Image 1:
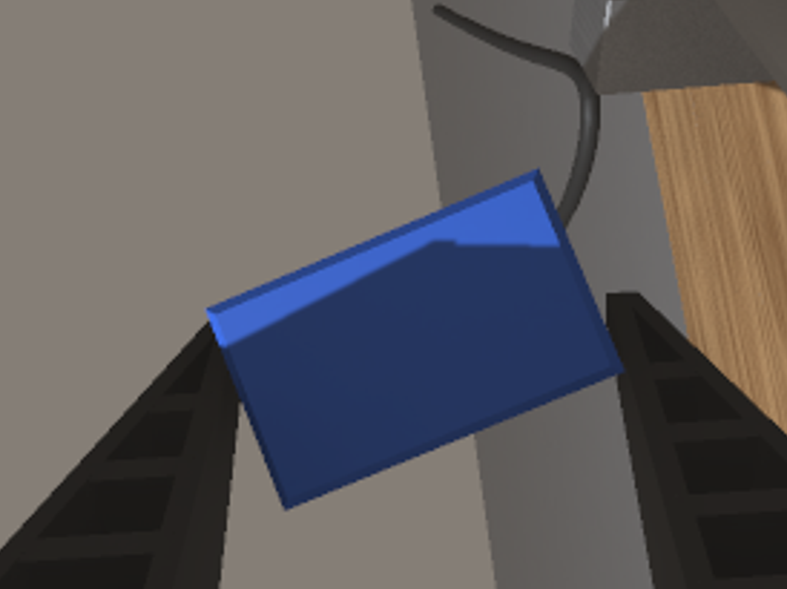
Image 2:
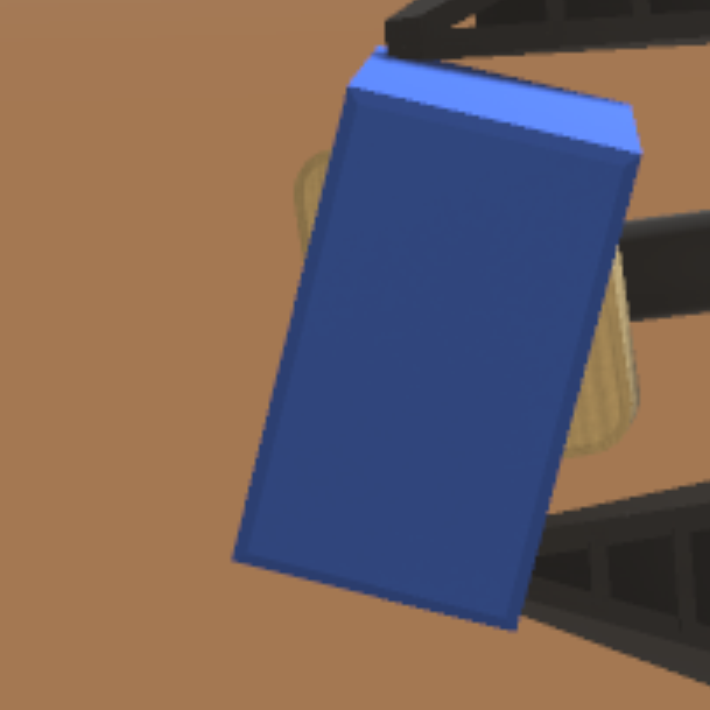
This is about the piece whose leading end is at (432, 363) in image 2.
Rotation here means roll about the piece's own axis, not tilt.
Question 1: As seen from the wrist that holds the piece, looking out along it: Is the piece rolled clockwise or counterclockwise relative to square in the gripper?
counterclockwise
